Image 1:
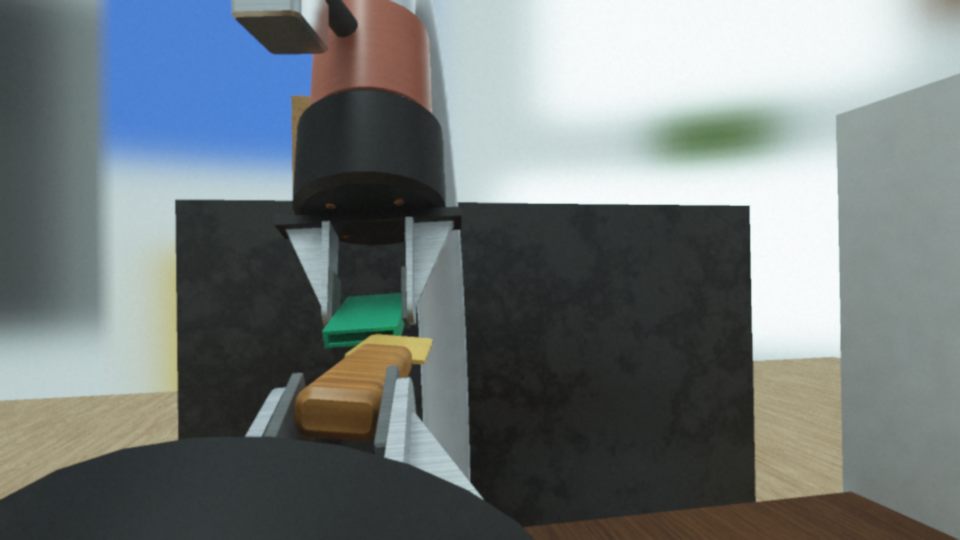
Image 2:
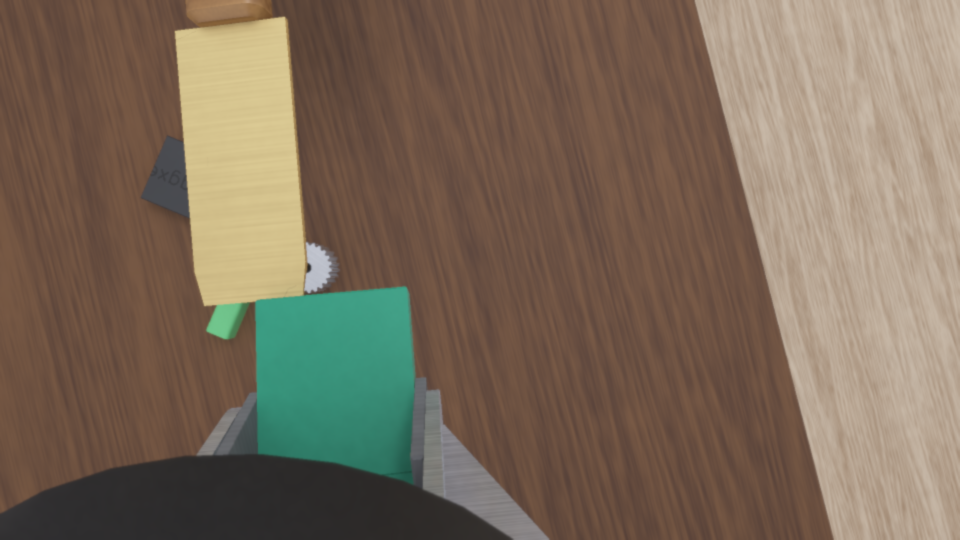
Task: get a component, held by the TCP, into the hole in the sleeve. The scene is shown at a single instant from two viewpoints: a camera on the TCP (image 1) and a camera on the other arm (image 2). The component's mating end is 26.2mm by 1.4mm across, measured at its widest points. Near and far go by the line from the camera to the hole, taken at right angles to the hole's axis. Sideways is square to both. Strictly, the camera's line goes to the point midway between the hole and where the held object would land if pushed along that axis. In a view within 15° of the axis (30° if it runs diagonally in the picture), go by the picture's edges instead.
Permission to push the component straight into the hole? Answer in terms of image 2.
No. Tilt the component's rear end 3° to the right and 11° further from the camera, pivoting on its tip. Roll it 9° anticlockwise, as seen from its rear end. Move the component 18 mm to the right and 6 mm nearer to the camera. Then guide it straight in.
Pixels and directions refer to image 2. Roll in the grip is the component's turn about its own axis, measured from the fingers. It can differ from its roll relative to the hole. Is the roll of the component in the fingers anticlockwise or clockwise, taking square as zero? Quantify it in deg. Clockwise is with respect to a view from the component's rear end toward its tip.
Clockwise, 9°
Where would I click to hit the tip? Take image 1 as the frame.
(403, 337)
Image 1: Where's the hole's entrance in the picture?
(361, 337)
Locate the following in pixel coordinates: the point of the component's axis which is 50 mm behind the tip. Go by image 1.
(389, 353)
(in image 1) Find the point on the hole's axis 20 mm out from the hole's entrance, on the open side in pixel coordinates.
(353, 352)
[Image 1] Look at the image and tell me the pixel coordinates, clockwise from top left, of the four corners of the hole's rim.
(327, 335), (393, 330), (394, 338), (328, 343)
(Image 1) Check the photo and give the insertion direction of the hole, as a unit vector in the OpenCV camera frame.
[-0.05, -0.19, 0.98]
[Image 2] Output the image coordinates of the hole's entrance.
(335, 295)
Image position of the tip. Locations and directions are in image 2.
(253, 301)
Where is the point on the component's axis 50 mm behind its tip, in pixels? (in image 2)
(235, 84)
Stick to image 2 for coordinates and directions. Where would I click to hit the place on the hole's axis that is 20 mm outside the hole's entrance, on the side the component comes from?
(331, 212)
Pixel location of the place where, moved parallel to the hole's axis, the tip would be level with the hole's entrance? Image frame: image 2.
(253, 304)
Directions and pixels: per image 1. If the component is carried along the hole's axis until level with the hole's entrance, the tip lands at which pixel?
(403, 336)
